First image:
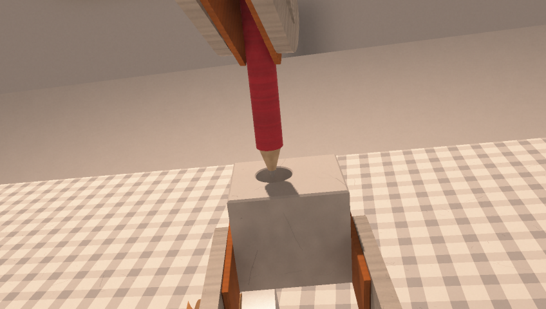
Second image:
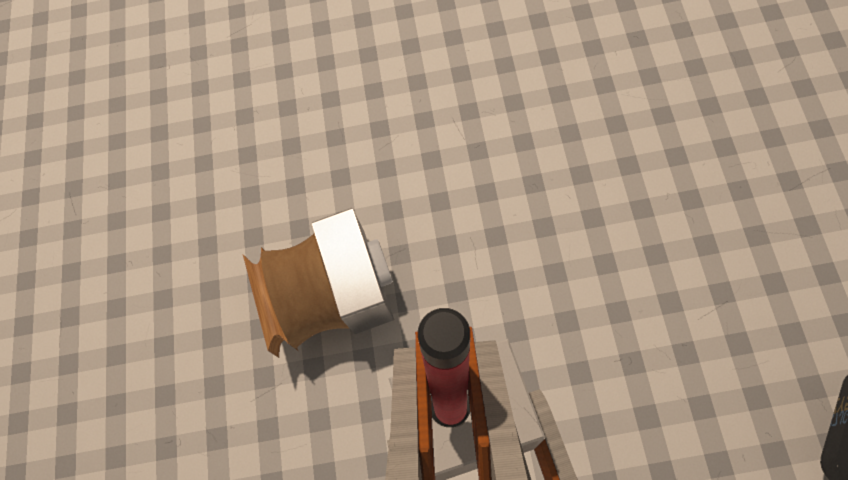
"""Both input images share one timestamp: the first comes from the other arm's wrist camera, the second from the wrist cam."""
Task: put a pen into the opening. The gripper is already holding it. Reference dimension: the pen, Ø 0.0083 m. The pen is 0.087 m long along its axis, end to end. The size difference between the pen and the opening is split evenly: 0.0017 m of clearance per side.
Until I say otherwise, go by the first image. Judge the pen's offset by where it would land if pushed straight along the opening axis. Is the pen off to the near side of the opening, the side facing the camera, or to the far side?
near
